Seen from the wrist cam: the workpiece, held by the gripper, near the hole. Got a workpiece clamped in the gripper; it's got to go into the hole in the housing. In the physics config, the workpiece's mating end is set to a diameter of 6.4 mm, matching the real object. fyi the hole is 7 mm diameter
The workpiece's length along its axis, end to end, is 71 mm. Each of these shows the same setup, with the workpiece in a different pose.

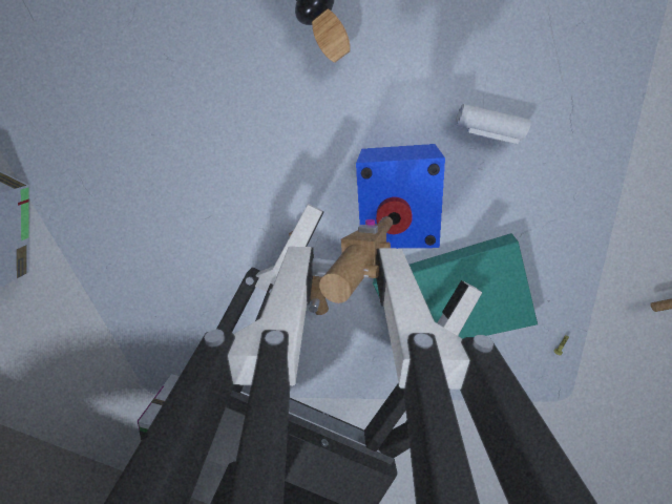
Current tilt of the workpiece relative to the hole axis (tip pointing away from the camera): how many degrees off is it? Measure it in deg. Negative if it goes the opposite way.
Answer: +4
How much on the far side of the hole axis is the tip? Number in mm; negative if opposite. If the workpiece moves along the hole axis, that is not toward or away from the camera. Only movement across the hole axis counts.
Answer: -0.7
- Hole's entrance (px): (394, 218)
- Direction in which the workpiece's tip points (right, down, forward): [0.38, -0.40, 0.83]

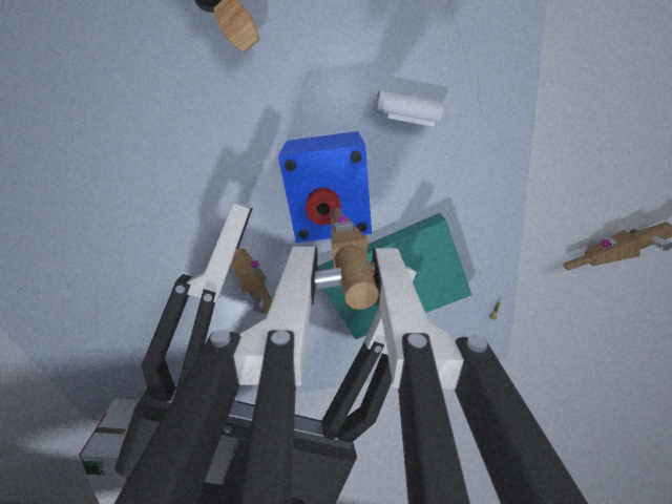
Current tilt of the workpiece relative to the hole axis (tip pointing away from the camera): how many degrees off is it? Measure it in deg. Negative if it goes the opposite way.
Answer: -1
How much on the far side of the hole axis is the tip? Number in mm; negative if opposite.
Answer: +0.6
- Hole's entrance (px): (323, 209)
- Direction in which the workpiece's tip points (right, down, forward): [-0.13, -0.50, 0.86]

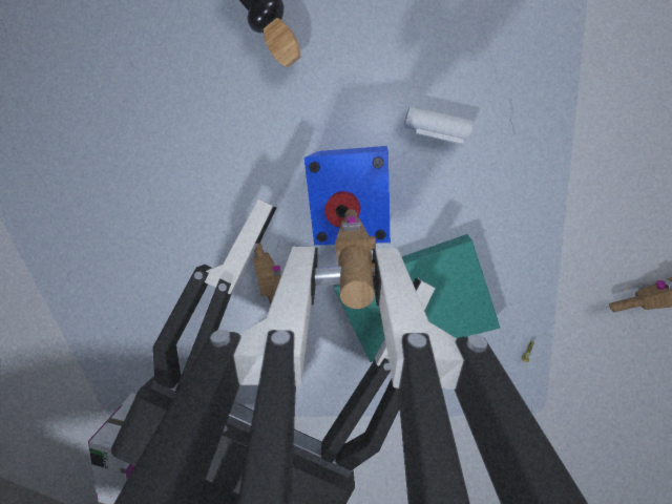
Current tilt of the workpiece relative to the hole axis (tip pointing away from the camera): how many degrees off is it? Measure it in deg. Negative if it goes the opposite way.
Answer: -4
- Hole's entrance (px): (342, 211)
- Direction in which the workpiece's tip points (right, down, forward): [0.01, -0.49, 0.87]

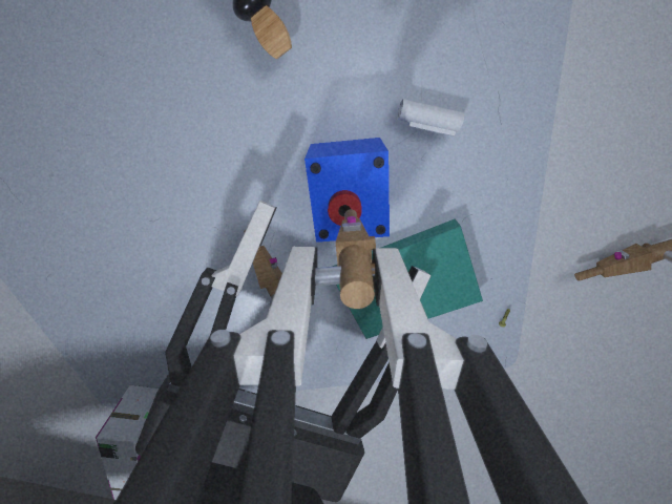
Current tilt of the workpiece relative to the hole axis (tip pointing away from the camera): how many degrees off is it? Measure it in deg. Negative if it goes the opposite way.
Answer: 0
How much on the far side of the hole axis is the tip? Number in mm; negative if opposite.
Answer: -2.0
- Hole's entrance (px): (344, 211)
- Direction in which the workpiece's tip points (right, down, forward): [0.01, -0.49, 0.87]

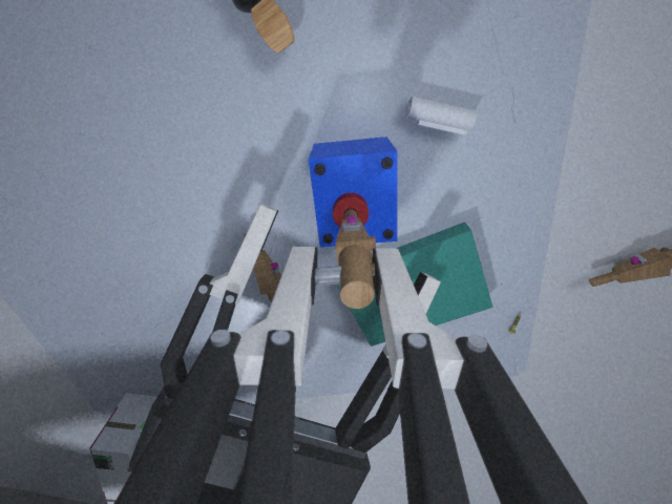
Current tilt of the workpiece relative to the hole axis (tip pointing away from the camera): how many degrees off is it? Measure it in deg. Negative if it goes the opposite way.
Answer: 0
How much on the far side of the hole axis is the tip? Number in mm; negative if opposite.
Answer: 0.0
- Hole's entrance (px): (350, 214)
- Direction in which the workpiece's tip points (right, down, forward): [0.01, -0.49, 0.87]

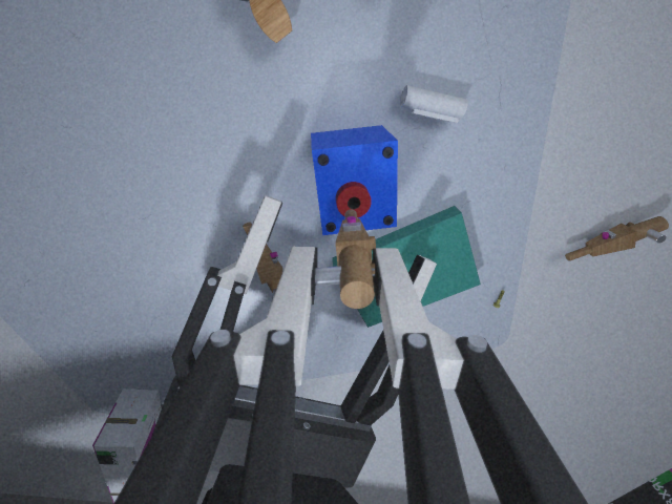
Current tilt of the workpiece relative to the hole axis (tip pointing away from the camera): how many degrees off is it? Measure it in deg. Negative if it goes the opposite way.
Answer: +4
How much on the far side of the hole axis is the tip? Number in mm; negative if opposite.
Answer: +1.7
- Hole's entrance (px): (354, 203)
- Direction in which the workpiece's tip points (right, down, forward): [0.01, -0.49, 0.87]

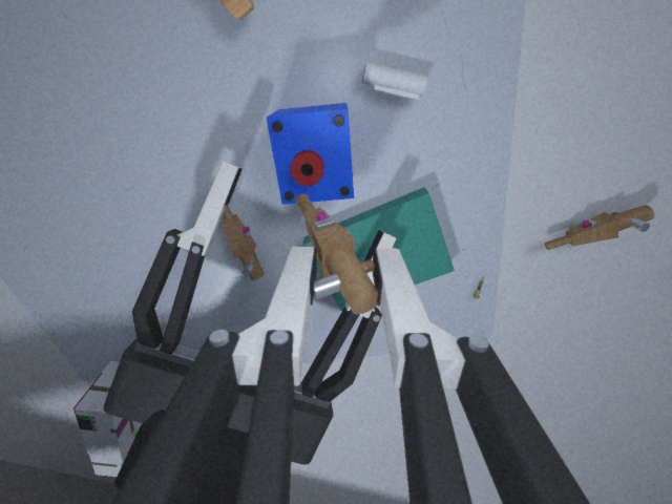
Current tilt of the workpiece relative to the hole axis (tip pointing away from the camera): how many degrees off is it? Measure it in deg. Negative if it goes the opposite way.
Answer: -5
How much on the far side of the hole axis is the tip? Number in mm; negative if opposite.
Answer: +6.6
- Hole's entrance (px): (307, 170)
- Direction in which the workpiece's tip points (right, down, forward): [-0.39, -0.63, 0.67]

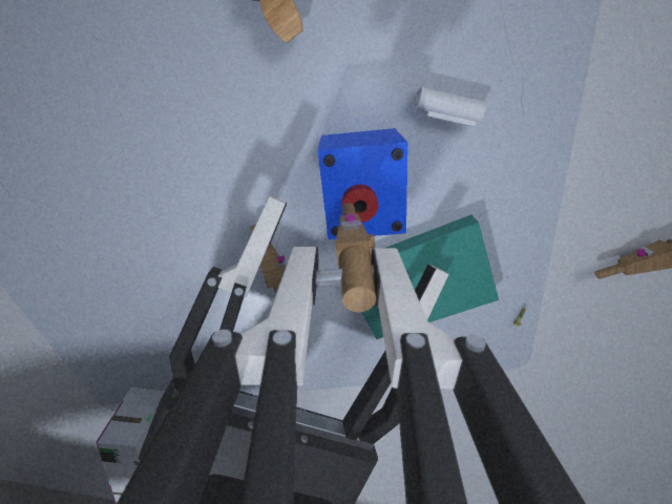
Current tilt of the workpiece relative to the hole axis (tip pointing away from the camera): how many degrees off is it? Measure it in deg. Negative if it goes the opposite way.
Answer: -4
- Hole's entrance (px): (360, 206)
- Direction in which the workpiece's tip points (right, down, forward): [-0.02, -0.55, 0.83]
